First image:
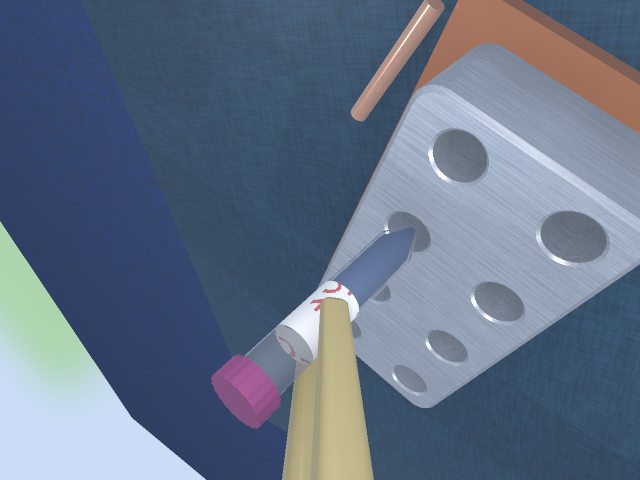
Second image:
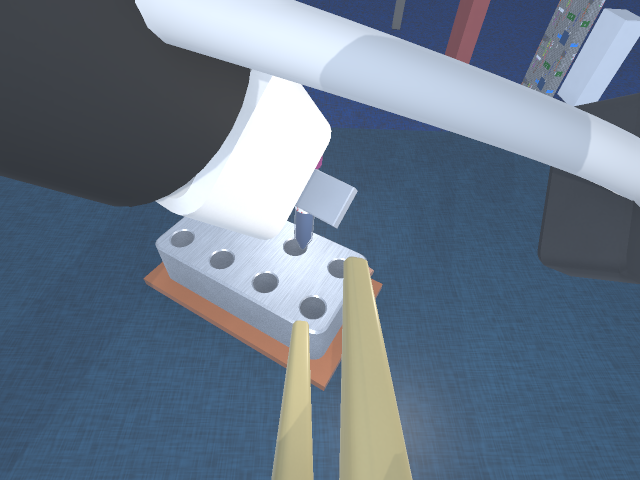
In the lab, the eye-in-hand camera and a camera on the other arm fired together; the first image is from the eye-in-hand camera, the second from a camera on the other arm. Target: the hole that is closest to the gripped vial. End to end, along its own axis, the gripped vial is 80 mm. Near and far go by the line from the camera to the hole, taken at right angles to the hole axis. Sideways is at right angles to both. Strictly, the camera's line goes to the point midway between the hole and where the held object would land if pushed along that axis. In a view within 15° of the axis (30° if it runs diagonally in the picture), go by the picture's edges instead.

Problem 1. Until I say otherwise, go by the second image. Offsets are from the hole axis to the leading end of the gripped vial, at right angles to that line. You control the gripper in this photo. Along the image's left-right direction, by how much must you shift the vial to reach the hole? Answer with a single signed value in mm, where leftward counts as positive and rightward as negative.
+5 mm
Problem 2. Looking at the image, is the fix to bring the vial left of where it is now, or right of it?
The fix is to bring it left.
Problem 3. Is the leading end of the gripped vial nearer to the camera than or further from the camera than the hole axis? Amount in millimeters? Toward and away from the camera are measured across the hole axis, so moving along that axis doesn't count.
5 mm nearer
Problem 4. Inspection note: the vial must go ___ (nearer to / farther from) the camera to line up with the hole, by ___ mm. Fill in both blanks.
Farther from, 5 mm
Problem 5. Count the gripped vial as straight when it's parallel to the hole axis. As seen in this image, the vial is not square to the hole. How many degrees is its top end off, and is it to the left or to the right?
2 degrees, to the right
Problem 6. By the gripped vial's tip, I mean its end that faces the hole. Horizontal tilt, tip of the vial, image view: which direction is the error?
Left
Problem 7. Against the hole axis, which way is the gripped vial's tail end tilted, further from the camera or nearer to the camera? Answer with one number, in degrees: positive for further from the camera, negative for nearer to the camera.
1
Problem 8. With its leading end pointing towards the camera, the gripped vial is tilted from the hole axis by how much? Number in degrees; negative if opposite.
1
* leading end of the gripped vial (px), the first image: (412, 229)
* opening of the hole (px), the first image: (406, 233)
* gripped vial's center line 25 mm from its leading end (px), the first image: (369, 271)
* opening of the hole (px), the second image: (295, 246)
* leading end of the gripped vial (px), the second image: (302, 248)
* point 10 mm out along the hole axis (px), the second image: (295, 237)
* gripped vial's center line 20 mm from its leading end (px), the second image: (303, 228)
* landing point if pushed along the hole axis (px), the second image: (302, 251)
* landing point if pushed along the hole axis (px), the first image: (418, 223)
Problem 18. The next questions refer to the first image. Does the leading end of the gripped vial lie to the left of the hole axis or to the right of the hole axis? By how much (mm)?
0 mm
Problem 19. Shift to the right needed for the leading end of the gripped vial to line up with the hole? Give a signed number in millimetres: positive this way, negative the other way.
0
